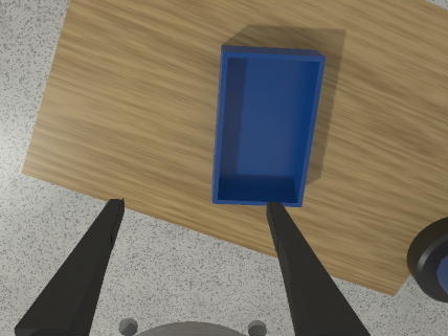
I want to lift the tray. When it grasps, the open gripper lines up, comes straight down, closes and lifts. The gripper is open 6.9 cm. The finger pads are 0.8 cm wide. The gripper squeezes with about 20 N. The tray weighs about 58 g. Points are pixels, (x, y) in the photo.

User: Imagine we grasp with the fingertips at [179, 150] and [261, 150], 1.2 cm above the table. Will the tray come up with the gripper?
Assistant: Yes.
